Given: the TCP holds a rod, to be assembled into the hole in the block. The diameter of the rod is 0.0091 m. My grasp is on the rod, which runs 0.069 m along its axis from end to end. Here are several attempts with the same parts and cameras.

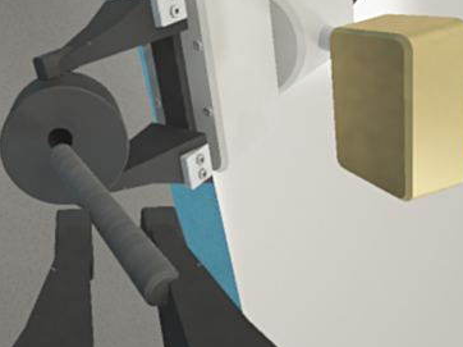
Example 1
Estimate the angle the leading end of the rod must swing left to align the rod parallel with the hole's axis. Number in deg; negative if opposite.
-20

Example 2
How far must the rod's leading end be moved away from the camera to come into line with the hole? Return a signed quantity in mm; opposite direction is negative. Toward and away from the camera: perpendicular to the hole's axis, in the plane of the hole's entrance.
-2.7

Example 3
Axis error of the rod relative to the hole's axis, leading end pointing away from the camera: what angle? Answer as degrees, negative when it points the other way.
+2

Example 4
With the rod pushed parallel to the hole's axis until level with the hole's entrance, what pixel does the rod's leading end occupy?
x=60, y=146

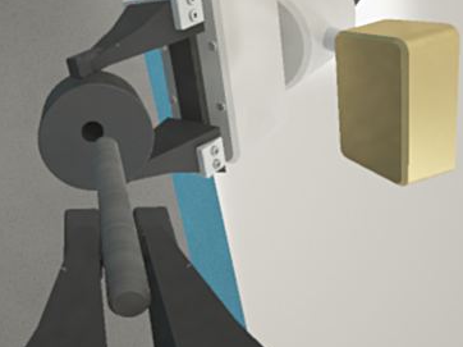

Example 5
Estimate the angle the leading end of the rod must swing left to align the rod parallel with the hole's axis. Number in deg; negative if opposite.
+1

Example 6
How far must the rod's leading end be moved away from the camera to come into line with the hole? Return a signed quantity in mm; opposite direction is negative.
+2.5

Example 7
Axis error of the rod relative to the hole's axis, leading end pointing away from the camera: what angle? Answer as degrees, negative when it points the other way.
-2

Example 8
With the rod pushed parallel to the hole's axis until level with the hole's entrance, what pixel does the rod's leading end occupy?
x=101, y=125

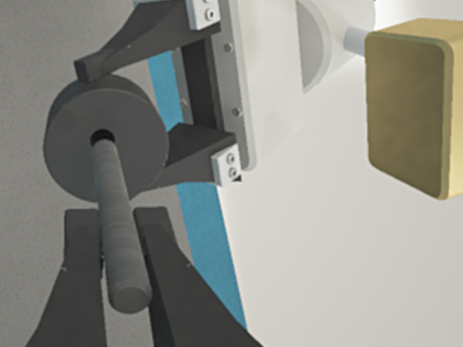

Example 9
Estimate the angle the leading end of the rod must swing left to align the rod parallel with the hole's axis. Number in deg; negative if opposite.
0

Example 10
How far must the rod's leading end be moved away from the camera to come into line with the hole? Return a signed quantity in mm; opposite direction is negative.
0.0

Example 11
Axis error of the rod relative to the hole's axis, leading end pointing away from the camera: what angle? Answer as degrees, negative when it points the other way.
0

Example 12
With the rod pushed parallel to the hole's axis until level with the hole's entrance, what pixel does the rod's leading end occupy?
x=102, y=140

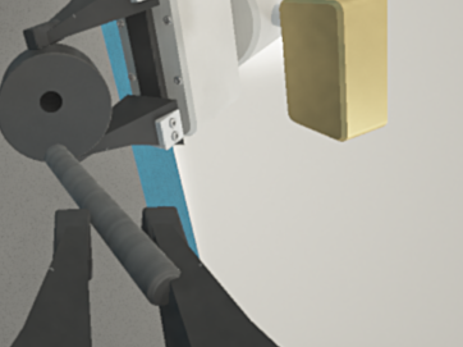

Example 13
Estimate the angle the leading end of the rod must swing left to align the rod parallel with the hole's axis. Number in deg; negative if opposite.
-17

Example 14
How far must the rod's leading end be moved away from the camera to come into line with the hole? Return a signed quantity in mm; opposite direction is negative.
-11.0

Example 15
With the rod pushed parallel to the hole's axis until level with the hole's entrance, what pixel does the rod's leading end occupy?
x=52, y=126

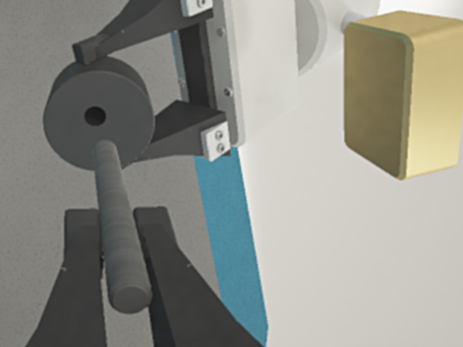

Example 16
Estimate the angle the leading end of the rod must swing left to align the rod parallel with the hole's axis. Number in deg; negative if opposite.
-4

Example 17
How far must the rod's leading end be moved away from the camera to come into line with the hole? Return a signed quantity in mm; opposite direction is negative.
+0.3

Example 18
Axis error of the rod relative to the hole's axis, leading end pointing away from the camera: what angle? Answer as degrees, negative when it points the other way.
+5

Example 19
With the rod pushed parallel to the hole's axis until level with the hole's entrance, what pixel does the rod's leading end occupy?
x=103, y=115

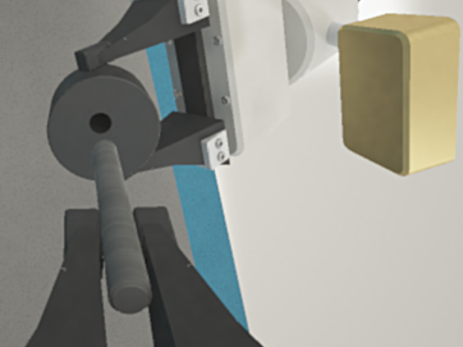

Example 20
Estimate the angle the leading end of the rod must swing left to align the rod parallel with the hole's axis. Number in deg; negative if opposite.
0

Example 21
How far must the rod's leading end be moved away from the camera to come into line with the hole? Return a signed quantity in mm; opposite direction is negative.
-0.1

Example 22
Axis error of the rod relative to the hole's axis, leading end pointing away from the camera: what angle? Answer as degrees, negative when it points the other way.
0

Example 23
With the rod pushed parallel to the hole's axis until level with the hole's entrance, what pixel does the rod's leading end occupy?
x=99, y=123

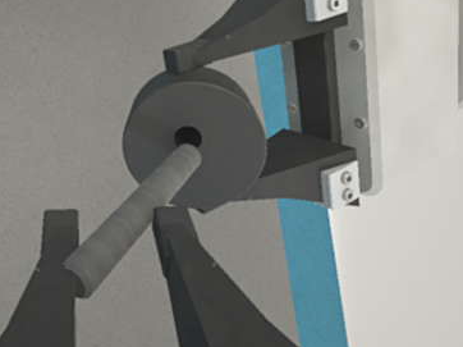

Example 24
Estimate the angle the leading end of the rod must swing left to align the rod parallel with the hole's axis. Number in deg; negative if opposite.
+22

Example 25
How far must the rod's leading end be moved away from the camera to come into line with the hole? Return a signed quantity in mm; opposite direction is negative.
-4.8

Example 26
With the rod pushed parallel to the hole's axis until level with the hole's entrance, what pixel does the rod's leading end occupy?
x=189, y=151
